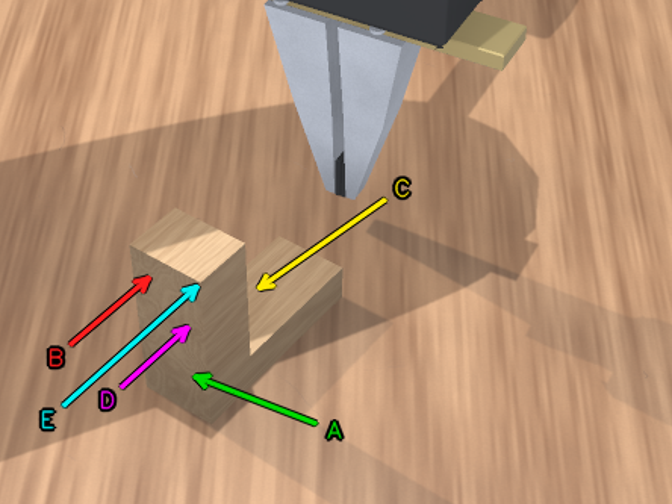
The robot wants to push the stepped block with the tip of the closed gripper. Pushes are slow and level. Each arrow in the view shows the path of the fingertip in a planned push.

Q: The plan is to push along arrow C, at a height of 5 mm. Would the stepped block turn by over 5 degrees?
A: Yes.
